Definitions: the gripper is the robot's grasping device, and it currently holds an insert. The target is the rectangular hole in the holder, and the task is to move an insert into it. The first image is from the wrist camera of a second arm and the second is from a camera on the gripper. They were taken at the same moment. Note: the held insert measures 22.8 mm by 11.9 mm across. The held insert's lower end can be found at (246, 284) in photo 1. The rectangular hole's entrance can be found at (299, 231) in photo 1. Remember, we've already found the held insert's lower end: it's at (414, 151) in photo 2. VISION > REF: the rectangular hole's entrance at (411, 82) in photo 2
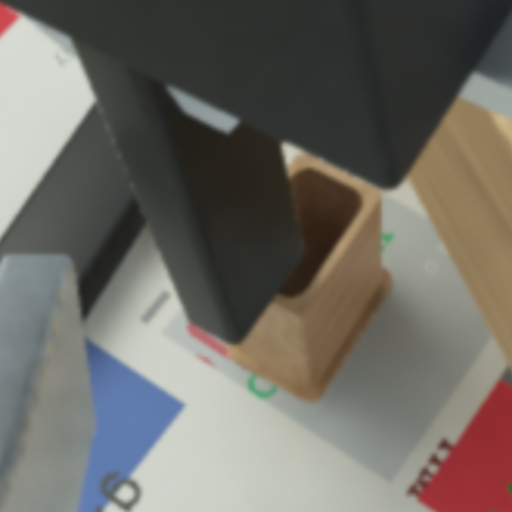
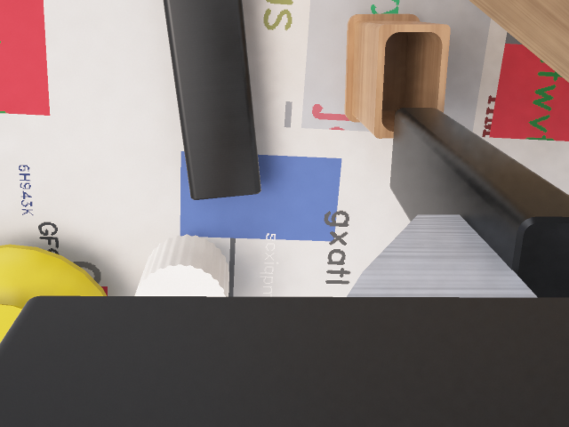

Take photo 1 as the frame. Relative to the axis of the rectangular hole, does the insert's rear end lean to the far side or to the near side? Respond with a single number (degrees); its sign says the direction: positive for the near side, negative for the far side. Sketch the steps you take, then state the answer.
If it were straight, the insert would be seen about 27° from end-on
It's seen about 30° from end-on
Its rear end leans 30 - 27 = 3° to the far side, so its tip points to the near side
Answer: -3
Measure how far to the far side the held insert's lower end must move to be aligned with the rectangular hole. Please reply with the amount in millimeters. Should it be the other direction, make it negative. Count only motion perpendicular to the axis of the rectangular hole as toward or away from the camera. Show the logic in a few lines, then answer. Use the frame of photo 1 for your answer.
Photo 1: tip at (246, 284), rectangular hole at (299, 231)
Photo 2: tip at (414, 151), rectangular hole at (411, 82)
Let g be the gap along the axis, d the offset away from photo 1's camera, and s the offset to the right in photo 1
s ≈ -11.0 mm
In photo 1 it looks -8.0 mm out along the axis: 0.48 g + 0.87 d + 0.04 s = -8.0
In photo 2 it looks 8.6 mm out along the axis: 0.29 g - 0.87 d + 0.4 s = 8.6
Solving: g = 7.1 mm, d = -12.6 mm
Answer: 12.6
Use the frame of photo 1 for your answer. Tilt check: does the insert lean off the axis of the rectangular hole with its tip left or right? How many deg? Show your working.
Tip at (246, 284)
30 mm back along its center line: (218, 192)
If it were straight, that would be at (227, 197)
The difference has a component of 8.6 px left
At about 6.5 px/mm, that's 8.6 / 6.5 = 1.3 mm
Its rear end leans asin(1.3 / 30) = 2° that way, so its tip points right
Answer: 2° right
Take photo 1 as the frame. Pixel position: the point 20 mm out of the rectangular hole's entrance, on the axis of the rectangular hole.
(292, 174)
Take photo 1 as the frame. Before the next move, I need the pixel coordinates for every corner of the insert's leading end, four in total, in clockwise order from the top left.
(255, 225), (305, 250), (237, 346), (186, 319)
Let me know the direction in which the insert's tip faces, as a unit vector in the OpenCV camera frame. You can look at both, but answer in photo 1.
[0.10, 0.50, 0.86]
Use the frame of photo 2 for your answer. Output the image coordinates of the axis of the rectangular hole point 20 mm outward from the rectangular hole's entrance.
(433, 93)
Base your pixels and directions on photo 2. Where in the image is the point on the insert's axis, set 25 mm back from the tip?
(437, 175)
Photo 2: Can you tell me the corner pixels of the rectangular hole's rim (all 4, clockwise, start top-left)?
(385, 31), (443, 31), (435, 131), (380, 131)
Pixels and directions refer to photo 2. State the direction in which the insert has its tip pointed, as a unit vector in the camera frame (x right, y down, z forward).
[-0.01, -0.32, 0.95]
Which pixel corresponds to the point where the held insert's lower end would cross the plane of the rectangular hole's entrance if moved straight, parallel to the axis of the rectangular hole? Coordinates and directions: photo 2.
(407, 145)
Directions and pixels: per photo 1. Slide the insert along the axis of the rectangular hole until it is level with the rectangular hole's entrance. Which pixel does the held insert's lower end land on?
(250, 302)
